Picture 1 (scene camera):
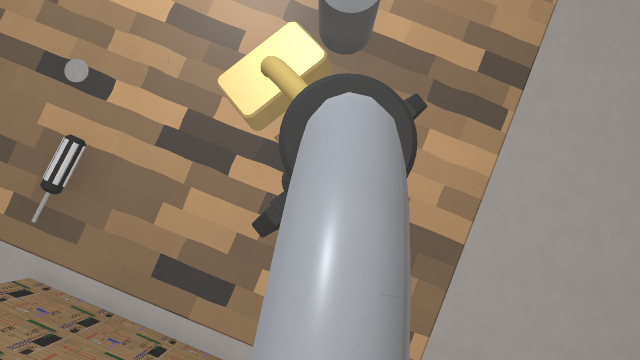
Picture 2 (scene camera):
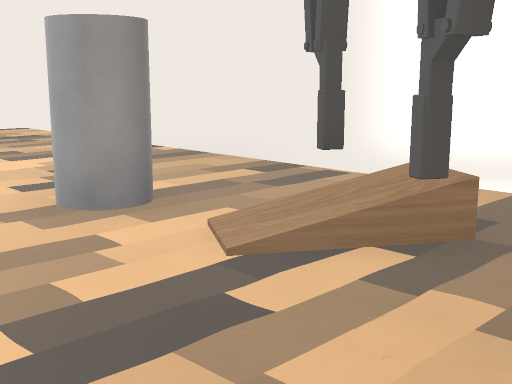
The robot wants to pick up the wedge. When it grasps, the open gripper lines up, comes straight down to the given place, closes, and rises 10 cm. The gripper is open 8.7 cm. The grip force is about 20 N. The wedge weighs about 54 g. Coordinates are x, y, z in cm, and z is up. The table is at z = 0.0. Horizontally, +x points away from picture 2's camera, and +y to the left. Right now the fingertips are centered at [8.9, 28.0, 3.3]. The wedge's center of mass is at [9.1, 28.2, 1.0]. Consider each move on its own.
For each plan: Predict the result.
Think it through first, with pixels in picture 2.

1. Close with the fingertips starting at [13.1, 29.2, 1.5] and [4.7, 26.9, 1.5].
Open fingertips: [332, 183] and [419, 221]
Their height above the table: 1.5 cm
Way in: clear.
The fingers overlap it by 0.6 cm from their tips.
Width at the pads: 5.2 cm
Once gripped, the pads press on it head-on.
Weight: about 54 g
Center of mass: [365, 210], 0.1 cm horizontally from the middle of where it's gripped
The pads can hold that.
Answer: It's held firmly, and lifts cleanly.

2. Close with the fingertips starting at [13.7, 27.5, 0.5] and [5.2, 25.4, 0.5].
Open fingertips: [361, 200] and [452, 243]
Their height above the table: 0.5 cm
Way in: clear.
The fingers overlap it by 1.9 cm from their tips.
Width at the pads: 5.2 cm
Once gripped, the pads press on it head-on.
Weight: about 54 g
Center of mass: [365, 210], 1.7 cm horizontally from the middle of where it's gripped
The pads can hold that.
Answer: It's held firmly, and lifts cleanly.

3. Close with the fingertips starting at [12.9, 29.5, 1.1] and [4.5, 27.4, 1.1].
Open fingertips: [326, 191] and [406, 233]
Their height above the table: 1.1 cm
Way in: clear.
The fingers overlap it by 0.9 cm from their tips.
Width at the pads: 5.2 cm
Once gripped, the pads press on it head-on.
Weight: about 54 g
Center of mass: [365, 210], 0.4 cm horizontally from the middle of where it's gripped
The pads can hold that.
Answer: It's held firmly, and lifts cleanly.

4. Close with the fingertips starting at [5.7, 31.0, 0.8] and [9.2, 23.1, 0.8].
Open fingertips: [309, 231] and [474, 212]
Their height above the table: 0.8 cm
Way in: a finger hits the wedge at [307, 226].
Answer: A finger hits the wedge on the way in.

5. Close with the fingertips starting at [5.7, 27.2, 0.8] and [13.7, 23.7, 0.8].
Open fingertips: [405, 232] and [433, 194]
Their height above the table: 0.8 cm
Way in: clear.
The fingers overlap it by 2.0 cm from their tips.
They meet a corner or a slope.
That's too steep for friction to hold.
Answer: It slips out as the fingers close.

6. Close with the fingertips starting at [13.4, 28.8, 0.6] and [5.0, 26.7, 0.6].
Open fingertips: [338, 199] and [421, 242]
Their height above the table: 0.6 cm
Way in: clear.
The fingers overlap it by 1.6 cm from their tips.
Width at the pads: 5.2 cm
Once gripped, the pads press on it head-on.
Weight: about 54 g
Center of mass: [365, 210], 0.4 cm horizontally from the middle of where it's gripped
The pads can hold that.
Answer: It's held firmly, and lifts cleanly.

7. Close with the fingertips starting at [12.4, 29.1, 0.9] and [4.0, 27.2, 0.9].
Open fingertips: [335, 197] and [416, 241]
Their height above the table: 0.9 cm
Way in: clear.
The fingers overlap it by 1.1 cm from their tips.
Width at the pads: 5.2 cm
Once gripped, the pads press on it head-on.
Weight: about 54 g
Center of mass: [365, 210], 0.2 cm horizontally from the middle of where it's gripped
The pads can hold that.
Answer: It's held firmly, and lifts cleanly.

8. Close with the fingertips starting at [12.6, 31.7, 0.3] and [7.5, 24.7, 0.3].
Open fingertips: [284, 208] and [452, 233]
Their height above the table: 0.3 cm
Way in: a finger hits the wedge at [478, 178].
Answer: A finger hits the wedge on the way in.
